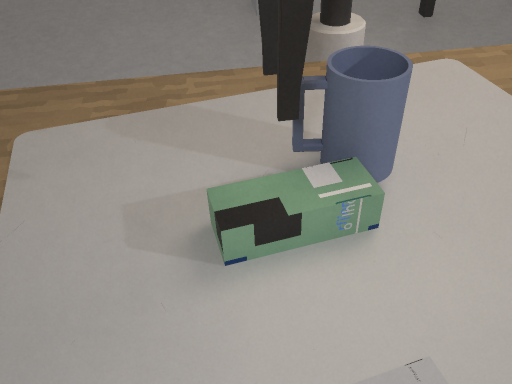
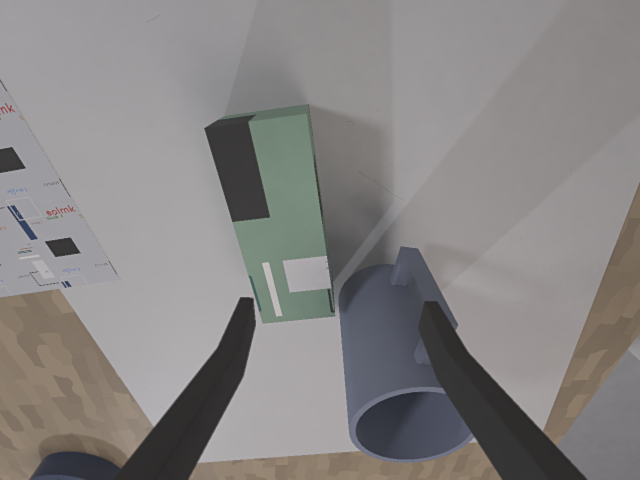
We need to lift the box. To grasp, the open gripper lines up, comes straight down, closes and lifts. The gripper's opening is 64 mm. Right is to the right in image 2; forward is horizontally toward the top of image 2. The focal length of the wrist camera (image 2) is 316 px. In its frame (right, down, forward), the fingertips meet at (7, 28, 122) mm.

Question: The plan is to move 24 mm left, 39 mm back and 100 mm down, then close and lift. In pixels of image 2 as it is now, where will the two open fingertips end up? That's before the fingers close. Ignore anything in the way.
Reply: (251, 256) and (340, 258)

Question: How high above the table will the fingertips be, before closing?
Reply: 7 mm

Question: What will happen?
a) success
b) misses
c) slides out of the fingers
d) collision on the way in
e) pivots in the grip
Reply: a
